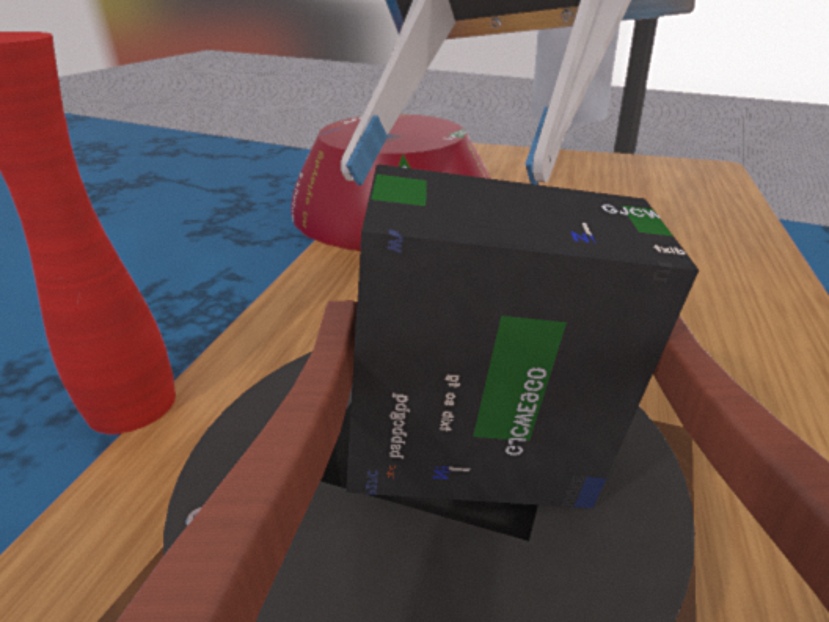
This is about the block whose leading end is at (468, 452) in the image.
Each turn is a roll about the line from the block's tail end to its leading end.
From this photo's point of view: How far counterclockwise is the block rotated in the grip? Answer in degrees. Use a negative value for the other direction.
0
